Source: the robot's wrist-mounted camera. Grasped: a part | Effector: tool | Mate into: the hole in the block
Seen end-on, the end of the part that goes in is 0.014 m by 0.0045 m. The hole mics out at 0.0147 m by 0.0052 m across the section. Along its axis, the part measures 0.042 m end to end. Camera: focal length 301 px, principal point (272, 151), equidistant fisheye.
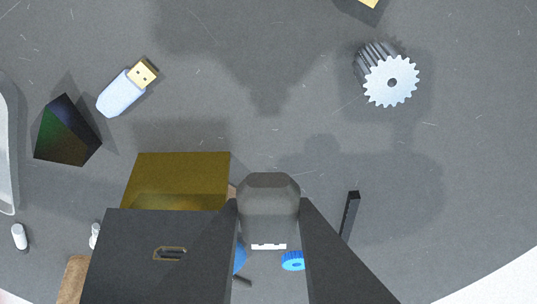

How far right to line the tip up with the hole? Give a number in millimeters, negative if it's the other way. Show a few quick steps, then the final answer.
Tip at (268, 244), hole at (171, 253)
Gap along the axis ≈ 5.8 mm
Pushed straight in, it lands at (268, 250)
Its miss has a component of 95.4 px right
Scale that way ≈ 2.29 px/mm
Offset = 95.4 / 2.29 = 41.7 mm
So: -41.7
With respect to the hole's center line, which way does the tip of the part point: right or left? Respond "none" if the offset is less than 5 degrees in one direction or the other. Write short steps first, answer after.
Tip at (268, 244)
30 mm back along its center line: (268, 203)
If it were straight, that would be at (269, 202)
The difference has a component of 1.8 px left
At about 2.91 px/mm, that's 1.8 / 2.91 = 0.6 mm
Its tail end leans asin(0.6 / 30) = 1° that way, so its tip points right
So: none
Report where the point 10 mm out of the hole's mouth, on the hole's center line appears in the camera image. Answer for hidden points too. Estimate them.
(165, 242)
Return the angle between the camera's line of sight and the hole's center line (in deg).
31
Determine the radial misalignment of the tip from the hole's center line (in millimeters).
43.0
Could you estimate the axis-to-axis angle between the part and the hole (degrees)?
1
